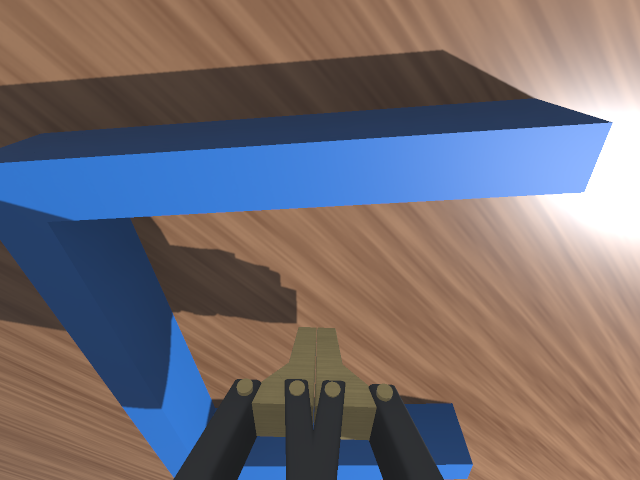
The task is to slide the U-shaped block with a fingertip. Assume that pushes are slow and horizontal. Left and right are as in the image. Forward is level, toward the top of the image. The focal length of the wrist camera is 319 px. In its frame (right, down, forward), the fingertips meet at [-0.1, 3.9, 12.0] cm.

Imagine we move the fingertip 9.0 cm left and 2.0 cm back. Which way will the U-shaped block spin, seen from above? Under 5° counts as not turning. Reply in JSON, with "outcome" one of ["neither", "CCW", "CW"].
{"outcome": "neither"}

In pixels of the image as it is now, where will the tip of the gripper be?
[99, 372]

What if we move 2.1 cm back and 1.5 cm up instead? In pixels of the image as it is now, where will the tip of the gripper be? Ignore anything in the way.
[315, 415]

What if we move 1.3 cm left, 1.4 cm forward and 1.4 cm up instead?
[275, 349]
